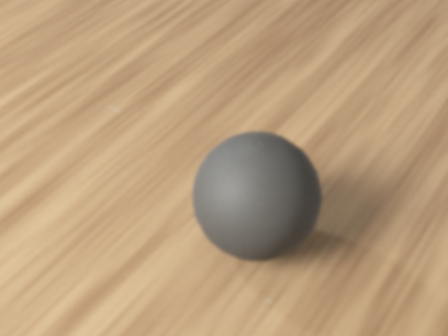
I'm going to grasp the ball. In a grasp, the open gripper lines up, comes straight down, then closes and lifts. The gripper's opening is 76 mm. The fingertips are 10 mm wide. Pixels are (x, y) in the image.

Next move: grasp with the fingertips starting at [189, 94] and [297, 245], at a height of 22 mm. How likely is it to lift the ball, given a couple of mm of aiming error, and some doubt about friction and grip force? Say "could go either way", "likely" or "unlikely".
could go either way
